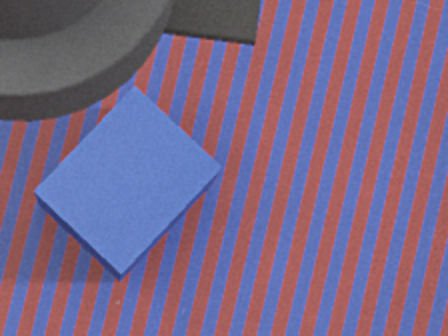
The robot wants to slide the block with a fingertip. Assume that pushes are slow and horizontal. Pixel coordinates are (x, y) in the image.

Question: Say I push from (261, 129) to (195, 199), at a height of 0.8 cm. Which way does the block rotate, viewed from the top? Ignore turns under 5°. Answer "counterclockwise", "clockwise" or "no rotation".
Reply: clockwise
